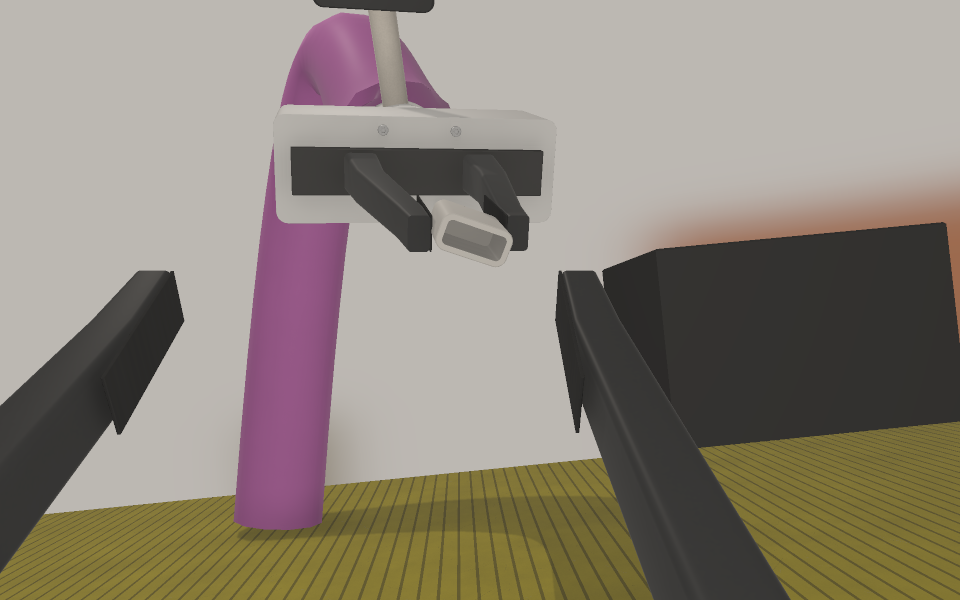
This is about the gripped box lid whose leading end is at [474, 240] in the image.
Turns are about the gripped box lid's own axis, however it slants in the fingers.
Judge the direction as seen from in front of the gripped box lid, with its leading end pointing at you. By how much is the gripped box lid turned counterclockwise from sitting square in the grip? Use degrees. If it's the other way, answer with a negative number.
-19
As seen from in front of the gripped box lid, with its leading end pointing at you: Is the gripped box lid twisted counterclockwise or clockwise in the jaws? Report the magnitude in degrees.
Clockwise, 19°
